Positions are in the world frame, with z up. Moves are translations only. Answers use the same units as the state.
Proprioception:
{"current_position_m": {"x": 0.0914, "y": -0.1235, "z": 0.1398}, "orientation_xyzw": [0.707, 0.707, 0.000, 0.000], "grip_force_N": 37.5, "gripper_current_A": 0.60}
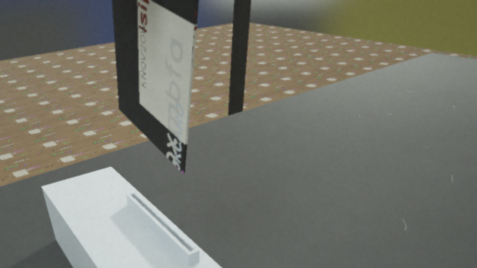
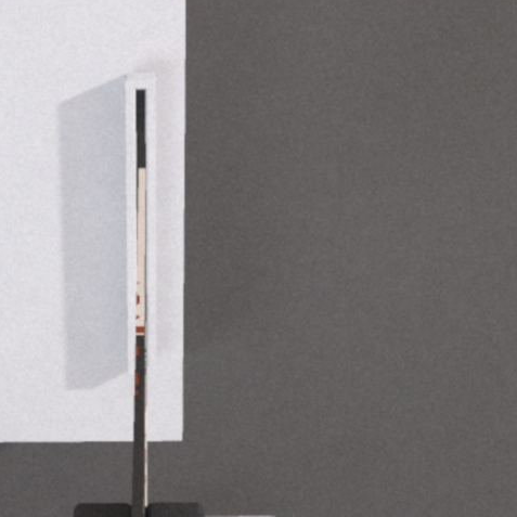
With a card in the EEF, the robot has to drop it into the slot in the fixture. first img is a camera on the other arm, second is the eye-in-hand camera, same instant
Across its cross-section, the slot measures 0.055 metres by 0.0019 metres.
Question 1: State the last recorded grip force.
37.5 N
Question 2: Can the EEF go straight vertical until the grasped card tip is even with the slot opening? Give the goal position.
{"x": 0.0914, "y": -0.1235, "z": 0.1024}
